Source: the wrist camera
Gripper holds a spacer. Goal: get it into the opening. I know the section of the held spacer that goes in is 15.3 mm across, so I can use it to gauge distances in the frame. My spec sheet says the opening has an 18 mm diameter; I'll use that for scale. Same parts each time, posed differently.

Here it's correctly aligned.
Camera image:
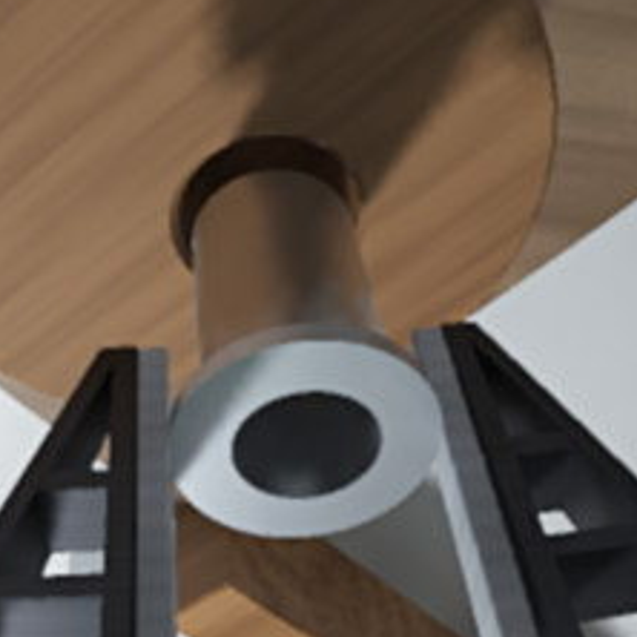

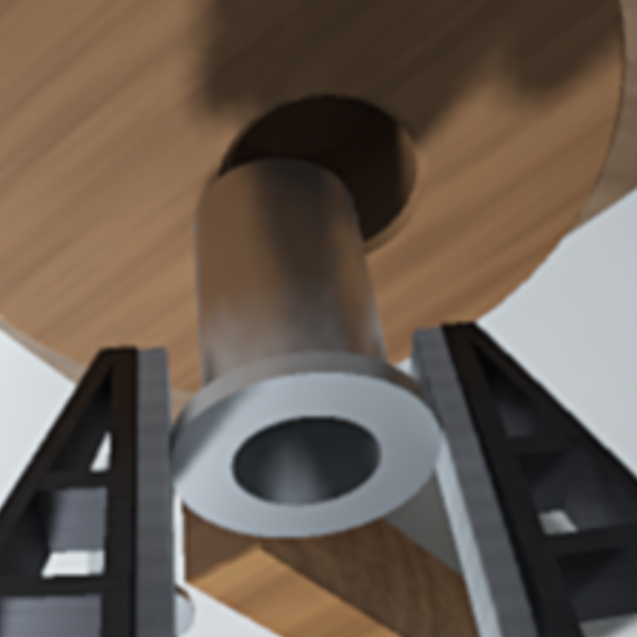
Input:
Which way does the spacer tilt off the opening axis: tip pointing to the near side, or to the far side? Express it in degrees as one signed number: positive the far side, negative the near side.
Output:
-4
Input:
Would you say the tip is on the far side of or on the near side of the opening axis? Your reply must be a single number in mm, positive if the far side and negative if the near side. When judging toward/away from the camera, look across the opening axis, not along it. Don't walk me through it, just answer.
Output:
3.0
